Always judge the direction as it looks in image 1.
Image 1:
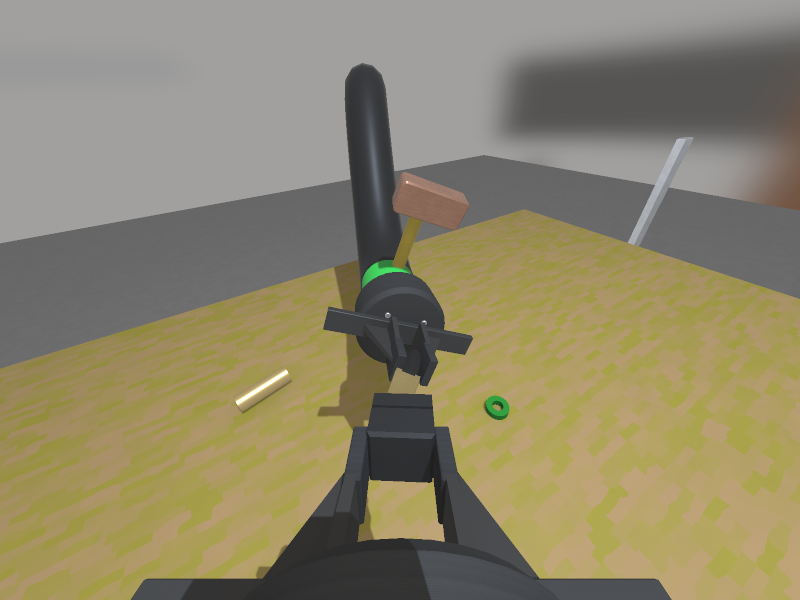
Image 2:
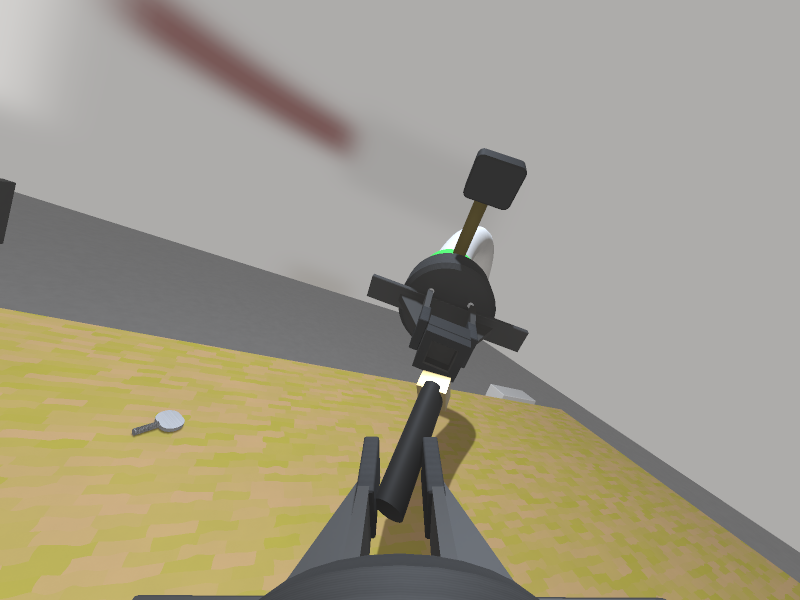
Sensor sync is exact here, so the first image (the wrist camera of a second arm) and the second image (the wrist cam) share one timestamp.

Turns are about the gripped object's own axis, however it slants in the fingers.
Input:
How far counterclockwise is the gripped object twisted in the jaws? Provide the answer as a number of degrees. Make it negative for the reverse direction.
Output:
-5.8
